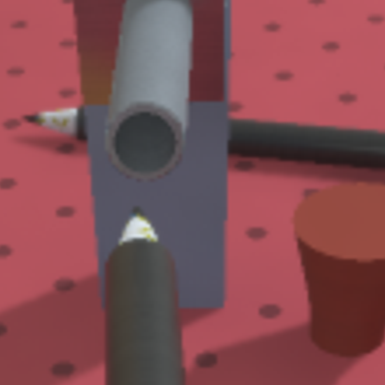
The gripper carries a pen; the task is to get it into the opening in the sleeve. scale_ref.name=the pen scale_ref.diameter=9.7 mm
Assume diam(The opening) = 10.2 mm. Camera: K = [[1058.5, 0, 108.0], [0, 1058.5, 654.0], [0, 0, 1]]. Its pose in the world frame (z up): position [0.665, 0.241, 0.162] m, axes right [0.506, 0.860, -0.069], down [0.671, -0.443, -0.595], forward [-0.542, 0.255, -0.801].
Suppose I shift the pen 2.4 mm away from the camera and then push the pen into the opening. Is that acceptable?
No. Swing the pen's back end 4 degrees left and 6 degrees away from the camera, pivoting on its leading end. Then make that move, and slide it straight in.
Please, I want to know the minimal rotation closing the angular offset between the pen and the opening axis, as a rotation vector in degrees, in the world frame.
[3, 4, -5]
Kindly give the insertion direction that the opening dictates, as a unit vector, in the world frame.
[-0.82, 0.57, 0.00]
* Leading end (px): (137, 209)
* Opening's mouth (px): (144, 143)
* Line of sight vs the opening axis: 28 degrees
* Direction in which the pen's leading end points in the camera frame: [0.00, -0.75, 0.66]
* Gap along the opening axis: 23.5 mm
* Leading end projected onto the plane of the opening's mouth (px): (145, 128)
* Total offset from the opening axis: 2.5 mm
